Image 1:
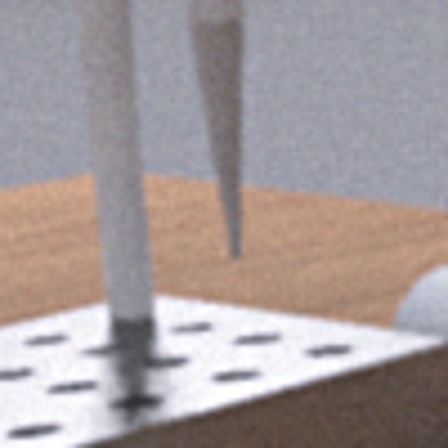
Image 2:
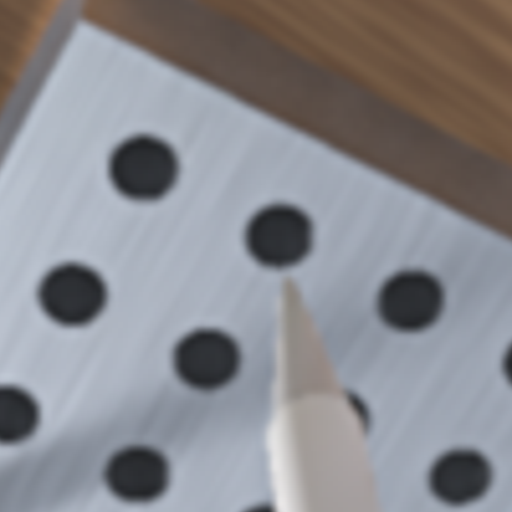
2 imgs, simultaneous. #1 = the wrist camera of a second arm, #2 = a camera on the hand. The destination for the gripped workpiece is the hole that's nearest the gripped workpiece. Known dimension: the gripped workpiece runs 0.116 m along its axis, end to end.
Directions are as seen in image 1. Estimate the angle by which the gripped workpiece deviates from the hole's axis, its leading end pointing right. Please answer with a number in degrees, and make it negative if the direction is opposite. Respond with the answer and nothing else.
0
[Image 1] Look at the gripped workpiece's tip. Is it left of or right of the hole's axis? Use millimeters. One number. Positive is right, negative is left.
1.8
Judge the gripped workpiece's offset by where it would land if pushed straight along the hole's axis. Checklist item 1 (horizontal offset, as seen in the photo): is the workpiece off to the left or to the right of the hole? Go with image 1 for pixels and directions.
Right
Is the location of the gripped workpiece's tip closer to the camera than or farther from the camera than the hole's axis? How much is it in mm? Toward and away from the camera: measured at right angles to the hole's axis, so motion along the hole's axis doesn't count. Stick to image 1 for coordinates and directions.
0.6 mm closer
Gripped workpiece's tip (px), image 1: (236, 257)
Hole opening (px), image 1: (236, 375)
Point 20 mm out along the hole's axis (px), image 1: (225, 253)
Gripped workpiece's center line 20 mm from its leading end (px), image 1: (225, 133)
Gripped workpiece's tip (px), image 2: (288, 283)
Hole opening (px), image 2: (279, 236)
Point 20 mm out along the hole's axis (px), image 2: (290, 300)
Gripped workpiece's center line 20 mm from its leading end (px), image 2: (301, 357)
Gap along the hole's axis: 19.2 mm
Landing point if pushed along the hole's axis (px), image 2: (278, 222)
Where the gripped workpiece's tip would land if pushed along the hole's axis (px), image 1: (247, 375)
